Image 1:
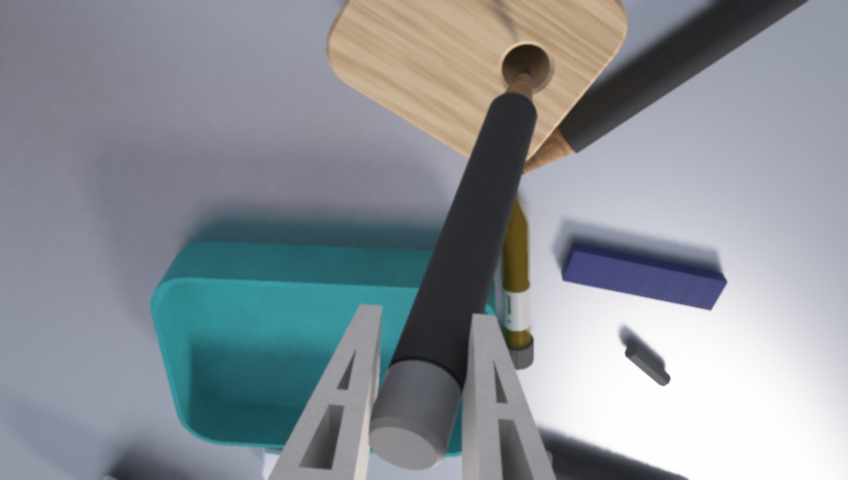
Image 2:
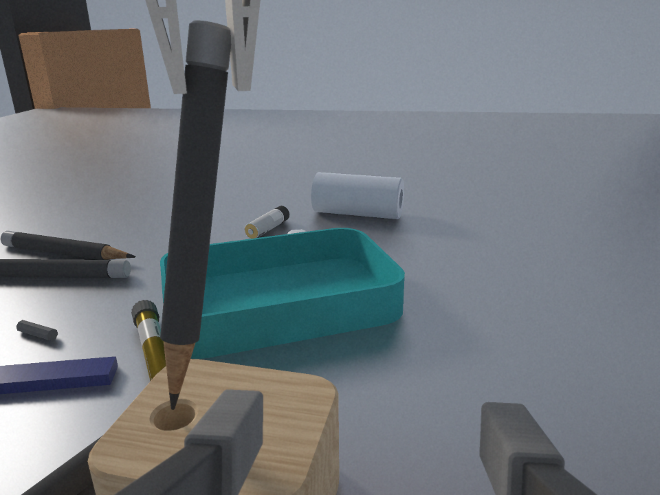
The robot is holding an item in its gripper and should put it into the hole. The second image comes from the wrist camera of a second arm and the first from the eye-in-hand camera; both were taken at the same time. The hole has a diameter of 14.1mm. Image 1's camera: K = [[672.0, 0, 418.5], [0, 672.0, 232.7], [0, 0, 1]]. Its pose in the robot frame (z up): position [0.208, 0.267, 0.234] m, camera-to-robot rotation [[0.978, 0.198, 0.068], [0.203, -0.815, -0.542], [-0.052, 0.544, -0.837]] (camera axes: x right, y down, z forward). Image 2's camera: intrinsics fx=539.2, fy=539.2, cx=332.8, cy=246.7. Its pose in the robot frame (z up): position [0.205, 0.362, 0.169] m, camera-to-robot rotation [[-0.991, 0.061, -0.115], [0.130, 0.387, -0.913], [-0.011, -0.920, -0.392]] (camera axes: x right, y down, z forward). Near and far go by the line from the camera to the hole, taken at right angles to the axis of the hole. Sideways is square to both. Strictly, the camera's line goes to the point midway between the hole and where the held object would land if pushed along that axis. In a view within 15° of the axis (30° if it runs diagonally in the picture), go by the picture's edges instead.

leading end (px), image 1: (527,68)
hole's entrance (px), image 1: (526,69)
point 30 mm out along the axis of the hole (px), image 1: (535,109)
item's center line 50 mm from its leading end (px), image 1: (495,166)
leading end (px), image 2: (172,408)
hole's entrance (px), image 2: (174,414)
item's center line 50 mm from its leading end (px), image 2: (186,269)
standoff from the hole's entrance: 3.4 mm
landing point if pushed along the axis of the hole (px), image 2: (174,416)
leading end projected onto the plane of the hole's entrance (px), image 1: (526,64)
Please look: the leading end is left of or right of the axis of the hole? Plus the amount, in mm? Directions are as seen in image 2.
left, 0.1 mm
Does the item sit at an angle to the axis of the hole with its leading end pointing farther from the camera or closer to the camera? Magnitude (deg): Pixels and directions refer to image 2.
closer, 7°
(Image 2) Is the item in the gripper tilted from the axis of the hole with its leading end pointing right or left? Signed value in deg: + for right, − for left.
-13
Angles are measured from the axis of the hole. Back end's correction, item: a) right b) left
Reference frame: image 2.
b
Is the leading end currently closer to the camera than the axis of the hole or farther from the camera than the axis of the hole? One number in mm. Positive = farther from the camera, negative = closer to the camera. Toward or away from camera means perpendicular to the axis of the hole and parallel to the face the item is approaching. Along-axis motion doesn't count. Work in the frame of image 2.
-1.2
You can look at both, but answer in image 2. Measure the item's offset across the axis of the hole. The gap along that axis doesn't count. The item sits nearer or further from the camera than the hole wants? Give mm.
Nearer, 1.2 mm.
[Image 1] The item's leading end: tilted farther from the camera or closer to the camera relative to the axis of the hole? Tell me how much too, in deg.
closer, 3°
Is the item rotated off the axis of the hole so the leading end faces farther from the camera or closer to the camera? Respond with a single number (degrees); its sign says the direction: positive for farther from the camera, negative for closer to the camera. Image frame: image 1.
-3
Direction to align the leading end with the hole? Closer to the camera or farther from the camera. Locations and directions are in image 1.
farther
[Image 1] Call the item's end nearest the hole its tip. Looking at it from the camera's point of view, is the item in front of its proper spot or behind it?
front
